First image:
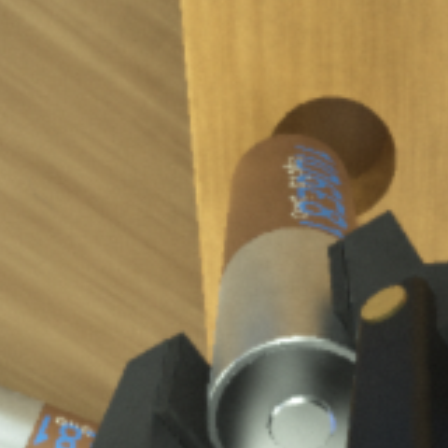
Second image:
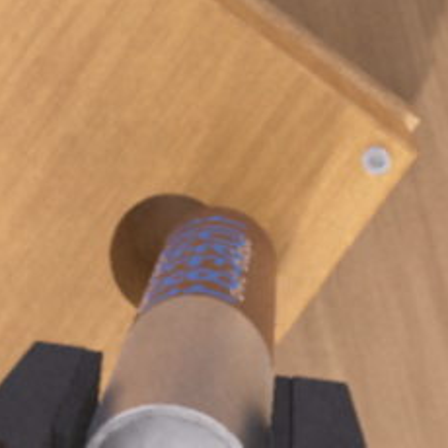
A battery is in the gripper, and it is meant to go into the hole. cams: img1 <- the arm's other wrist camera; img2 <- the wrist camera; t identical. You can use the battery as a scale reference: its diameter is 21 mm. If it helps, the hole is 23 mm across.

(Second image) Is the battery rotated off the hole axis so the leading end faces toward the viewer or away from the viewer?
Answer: Away
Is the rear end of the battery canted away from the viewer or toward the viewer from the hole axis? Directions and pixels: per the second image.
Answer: Toward
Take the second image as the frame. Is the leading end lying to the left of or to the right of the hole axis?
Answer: Right
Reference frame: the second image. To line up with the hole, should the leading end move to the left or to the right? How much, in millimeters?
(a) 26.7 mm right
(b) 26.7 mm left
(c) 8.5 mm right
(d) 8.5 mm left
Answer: d
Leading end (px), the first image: [290, 190]
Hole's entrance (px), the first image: [331, 161]
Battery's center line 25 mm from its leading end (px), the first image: [293, 250]
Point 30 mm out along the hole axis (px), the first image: [338, 223]
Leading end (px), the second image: [219, 266]
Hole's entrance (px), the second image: [171, 257]
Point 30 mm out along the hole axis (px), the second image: [145, 336]
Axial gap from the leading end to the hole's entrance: 1.8 mm
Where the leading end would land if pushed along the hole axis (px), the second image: [219, 262]
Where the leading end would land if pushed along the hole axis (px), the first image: [290, 187]
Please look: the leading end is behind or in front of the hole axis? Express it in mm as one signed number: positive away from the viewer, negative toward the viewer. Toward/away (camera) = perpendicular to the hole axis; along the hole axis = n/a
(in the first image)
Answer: 4.5
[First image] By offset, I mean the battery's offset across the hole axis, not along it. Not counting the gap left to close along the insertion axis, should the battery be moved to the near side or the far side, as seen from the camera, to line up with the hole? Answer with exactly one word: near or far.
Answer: near
